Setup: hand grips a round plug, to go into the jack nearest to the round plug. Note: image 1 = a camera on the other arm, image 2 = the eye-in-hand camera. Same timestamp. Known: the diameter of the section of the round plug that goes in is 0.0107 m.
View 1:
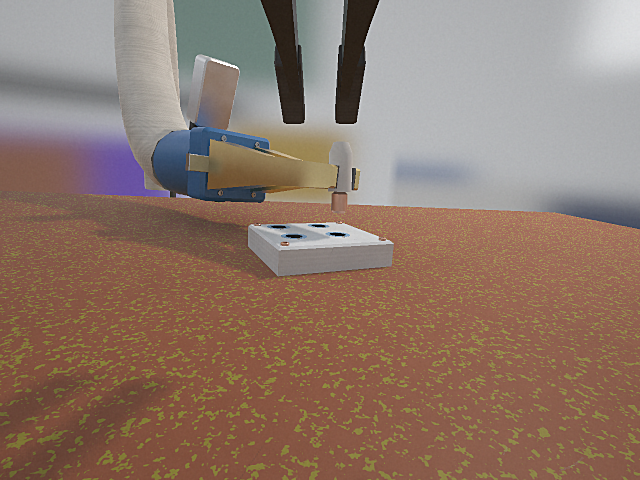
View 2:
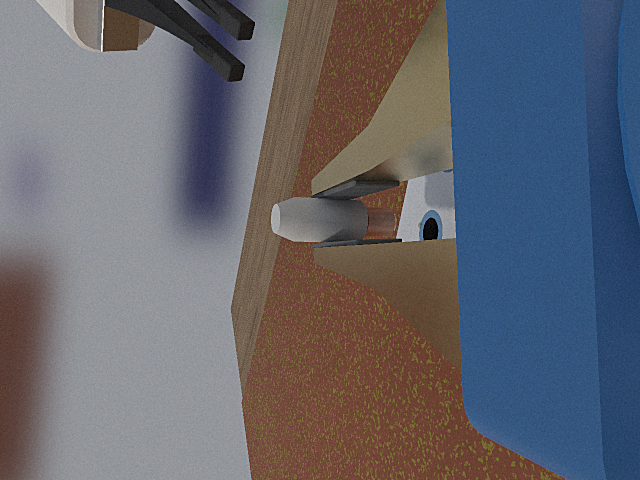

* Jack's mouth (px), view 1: (337, 234)
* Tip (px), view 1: (338, 212)
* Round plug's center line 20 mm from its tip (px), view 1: (339, 182)
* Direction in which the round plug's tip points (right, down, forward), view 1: [-0.02, 0.99, 0.14]
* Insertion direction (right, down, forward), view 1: [-0.05, 0.97, 0.22]
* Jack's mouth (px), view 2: (430, 232)
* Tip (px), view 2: (391, 222)
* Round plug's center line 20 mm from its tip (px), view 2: (343, 220)
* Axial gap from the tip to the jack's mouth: 15.3 mm
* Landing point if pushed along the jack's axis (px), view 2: (427, 225)
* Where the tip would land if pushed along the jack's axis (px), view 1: (337, 235)
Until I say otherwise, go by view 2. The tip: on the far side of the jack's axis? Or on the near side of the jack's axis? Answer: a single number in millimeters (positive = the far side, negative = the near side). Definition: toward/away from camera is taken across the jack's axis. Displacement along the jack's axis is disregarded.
2.6
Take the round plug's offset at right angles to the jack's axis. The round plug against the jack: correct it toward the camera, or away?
toward the camera
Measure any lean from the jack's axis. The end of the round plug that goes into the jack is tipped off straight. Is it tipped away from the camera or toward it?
away
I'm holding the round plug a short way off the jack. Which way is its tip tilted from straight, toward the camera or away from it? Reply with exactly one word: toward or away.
away
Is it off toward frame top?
Yes
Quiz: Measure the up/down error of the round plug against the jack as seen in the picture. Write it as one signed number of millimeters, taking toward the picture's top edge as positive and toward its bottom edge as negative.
+2.7 mm
